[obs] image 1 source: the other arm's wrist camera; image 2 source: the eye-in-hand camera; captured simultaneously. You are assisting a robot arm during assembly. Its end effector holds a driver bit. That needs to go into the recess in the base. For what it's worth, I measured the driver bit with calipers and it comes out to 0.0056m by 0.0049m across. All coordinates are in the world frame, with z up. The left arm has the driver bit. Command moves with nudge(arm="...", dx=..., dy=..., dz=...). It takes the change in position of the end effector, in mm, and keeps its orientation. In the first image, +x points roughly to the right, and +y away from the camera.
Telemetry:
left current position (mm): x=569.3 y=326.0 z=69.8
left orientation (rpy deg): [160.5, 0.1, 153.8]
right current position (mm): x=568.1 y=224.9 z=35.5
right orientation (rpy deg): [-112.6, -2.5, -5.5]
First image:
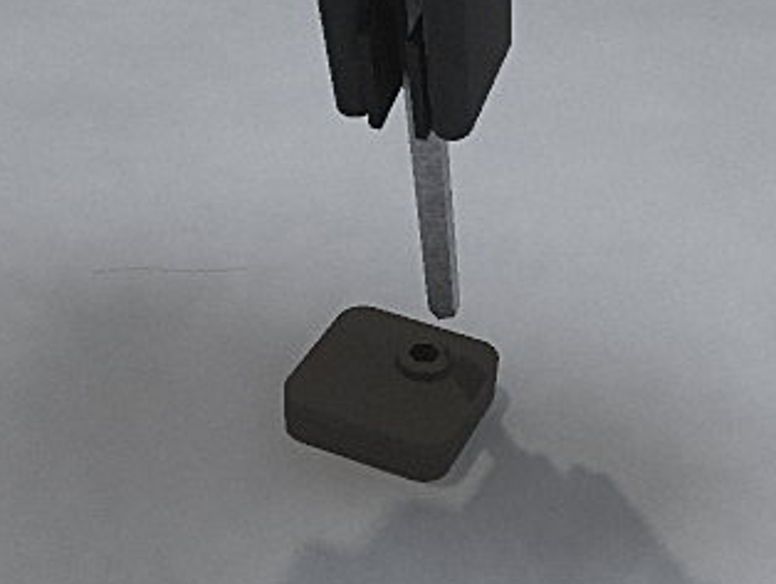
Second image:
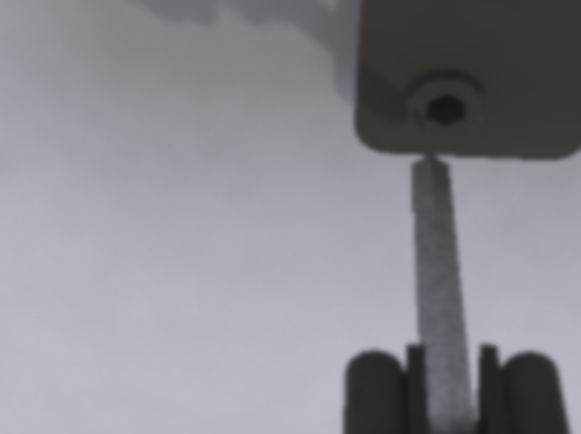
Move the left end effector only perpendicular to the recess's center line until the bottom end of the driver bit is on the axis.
nudge(arm="left", dx=-3.2, dy=-1.4, dz=0.0)

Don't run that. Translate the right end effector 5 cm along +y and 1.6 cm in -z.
nudge(arm="right", dx=0.0, dy=50.0, dz=-16.0)

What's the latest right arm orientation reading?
[-112.6, -2.5, -5.5]
